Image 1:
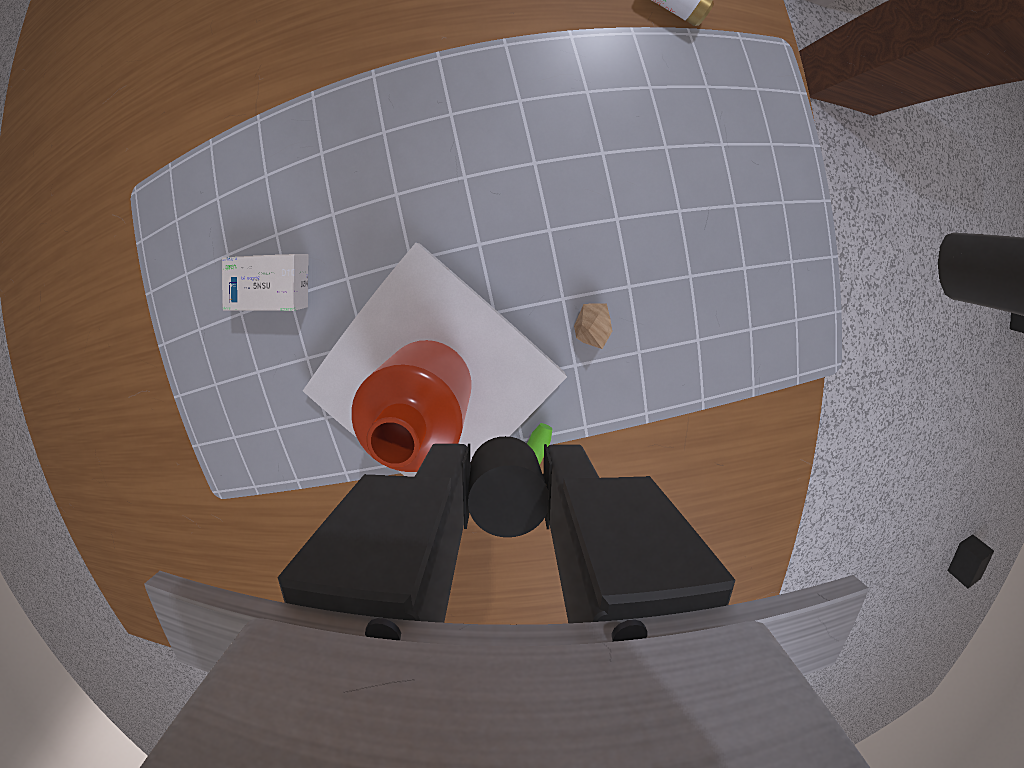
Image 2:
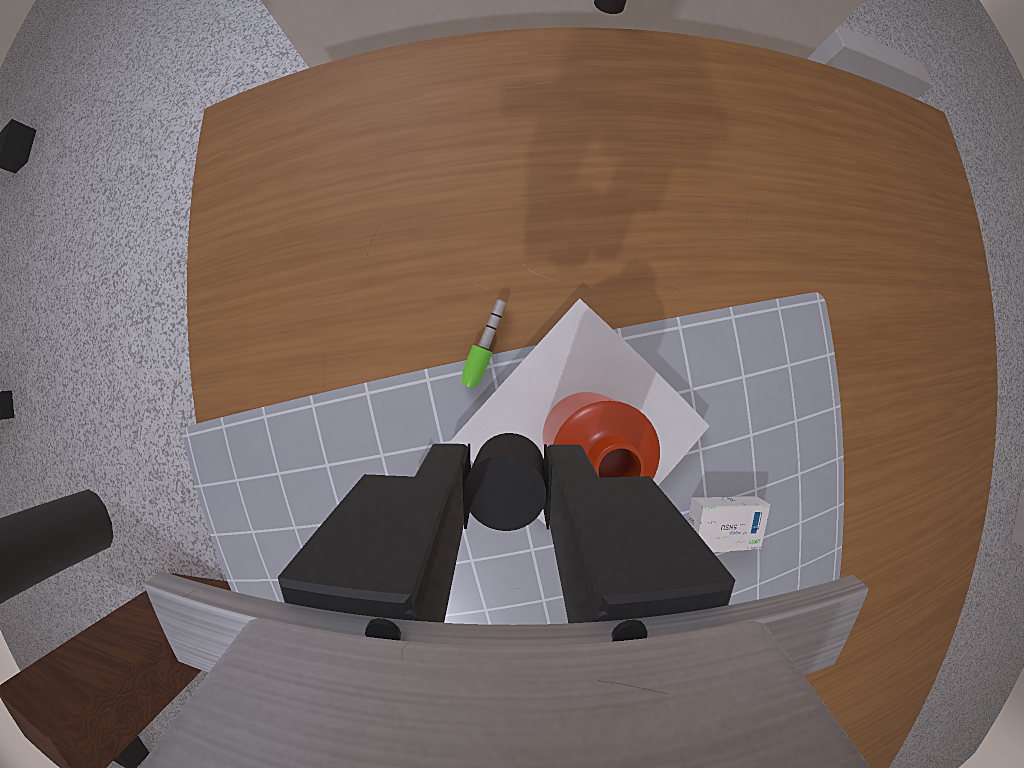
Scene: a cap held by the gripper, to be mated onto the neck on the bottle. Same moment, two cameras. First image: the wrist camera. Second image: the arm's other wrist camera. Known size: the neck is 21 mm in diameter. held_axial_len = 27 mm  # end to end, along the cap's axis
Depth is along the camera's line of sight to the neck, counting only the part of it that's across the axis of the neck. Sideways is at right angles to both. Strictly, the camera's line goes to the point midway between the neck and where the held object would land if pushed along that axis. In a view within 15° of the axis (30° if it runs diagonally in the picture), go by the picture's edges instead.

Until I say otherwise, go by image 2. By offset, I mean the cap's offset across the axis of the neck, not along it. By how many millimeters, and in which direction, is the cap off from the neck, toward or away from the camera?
23.6 mm toward the camera

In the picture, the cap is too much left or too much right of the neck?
Too much left

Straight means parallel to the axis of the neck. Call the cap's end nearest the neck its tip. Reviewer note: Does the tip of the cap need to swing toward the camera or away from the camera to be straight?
The tip needs to swing 3° away from the camera.

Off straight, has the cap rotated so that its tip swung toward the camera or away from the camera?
Toward the camera

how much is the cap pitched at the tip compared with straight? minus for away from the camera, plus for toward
+3°

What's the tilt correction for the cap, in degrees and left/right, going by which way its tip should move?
4° left

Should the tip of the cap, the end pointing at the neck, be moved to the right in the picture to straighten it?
No

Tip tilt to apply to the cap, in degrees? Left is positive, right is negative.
+4°
